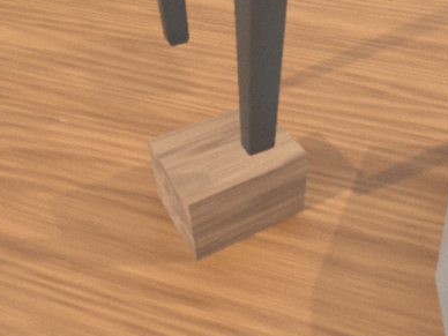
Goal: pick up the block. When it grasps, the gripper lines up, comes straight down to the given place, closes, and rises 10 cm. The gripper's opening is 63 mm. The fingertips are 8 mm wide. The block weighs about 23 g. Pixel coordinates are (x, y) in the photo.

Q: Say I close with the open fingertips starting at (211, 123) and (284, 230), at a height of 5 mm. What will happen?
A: It's held firmly, and lifts cleanly.
